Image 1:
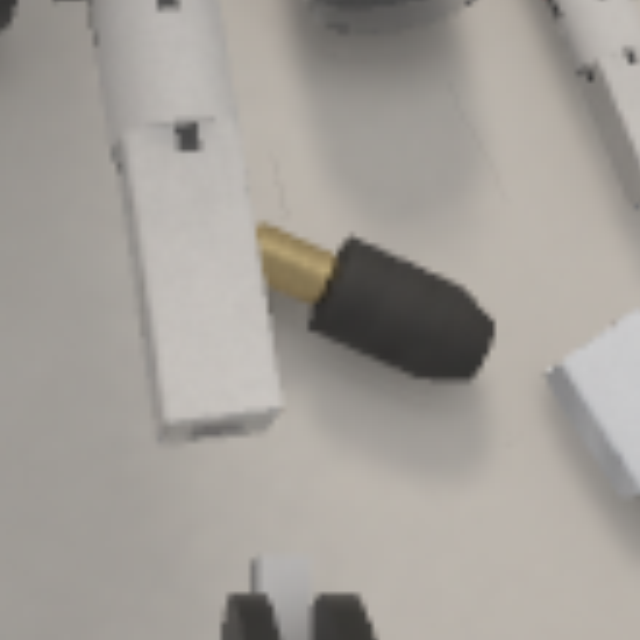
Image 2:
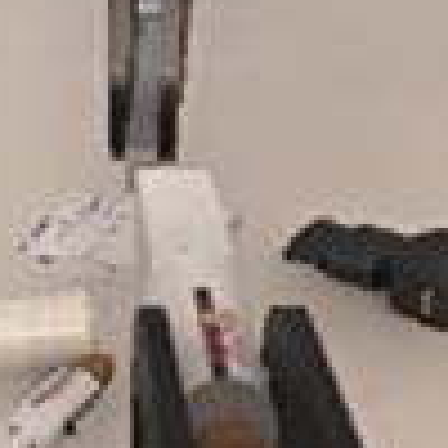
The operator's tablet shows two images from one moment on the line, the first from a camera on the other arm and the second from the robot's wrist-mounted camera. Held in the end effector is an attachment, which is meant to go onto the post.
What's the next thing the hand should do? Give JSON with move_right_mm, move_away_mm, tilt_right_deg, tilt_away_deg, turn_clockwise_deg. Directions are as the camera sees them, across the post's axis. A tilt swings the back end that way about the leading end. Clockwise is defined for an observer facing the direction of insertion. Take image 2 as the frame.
{"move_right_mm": -4.6, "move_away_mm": -0.2, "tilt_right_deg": -7, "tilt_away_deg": 2, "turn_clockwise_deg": -1}
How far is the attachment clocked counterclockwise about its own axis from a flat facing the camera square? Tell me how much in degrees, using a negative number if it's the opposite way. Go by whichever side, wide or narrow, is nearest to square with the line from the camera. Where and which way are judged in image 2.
-13
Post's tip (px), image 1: (279, 560)
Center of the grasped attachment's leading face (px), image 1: (218, 429)
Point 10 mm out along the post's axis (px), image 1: (276, 433)
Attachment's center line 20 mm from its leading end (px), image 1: (181, 185)
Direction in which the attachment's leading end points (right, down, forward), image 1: [0.13, 0.98, -0.14]
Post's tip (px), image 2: (140, 171)
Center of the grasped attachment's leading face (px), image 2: (172, 211)
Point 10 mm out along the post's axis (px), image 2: (136, 205)
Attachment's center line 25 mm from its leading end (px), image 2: (193, 309)
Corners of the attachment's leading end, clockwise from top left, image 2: (136, 169), (211, 169), (206, 251), (134, 252)
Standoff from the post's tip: 10.4 mm
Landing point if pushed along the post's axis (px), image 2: (174, 175)
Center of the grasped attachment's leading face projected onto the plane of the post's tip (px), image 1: (220, 561)
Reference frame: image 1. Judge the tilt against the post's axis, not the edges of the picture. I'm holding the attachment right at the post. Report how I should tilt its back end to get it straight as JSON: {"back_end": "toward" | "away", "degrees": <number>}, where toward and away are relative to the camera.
{"back_end": "away", "degrees": 2}
